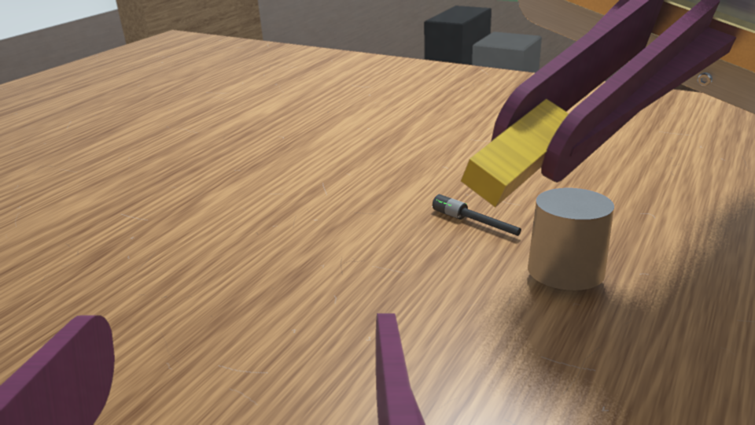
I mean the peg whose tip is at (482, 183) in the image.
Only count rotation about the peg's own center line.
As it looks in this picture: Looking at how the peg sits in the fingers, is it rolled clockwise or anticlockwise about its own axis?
clockwise
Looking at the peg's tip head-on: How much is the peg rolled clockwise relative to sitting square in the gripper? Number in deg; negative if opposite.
9.3
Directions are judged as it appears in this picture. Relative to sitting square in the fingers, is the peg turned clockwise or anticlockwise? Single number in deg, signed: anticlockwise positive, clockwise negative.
-9.3
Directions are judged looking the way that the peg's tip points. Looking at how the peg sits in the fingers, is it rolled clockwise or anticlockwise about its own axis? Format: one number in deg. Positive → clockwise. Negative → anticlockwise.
-9.3
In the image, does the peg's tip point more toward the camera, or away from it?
toward
